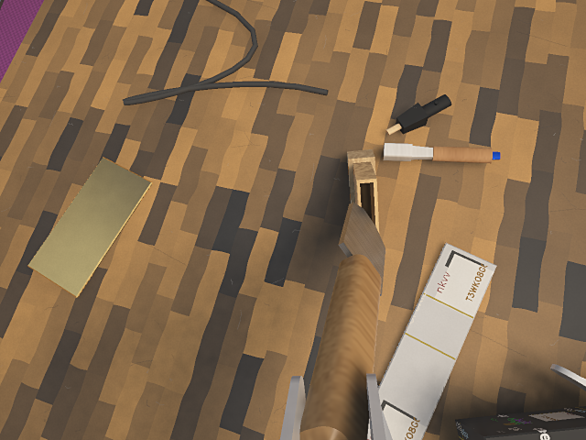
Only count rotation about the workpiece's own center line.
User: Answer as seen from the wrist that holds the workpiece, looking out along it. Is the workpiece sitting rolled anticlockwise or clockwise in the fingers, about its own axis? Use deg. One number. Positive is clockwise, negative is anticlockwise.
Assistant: -29
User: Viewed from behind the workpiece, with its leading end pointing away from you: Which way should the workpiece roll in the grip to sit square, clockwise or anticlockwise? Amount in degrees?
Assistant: Clockwise, 29°
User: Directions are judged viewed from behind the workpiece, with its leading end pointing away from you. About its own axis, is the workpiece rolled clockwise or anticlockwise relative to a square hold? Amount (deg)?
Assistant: Anticlockwise, 29°
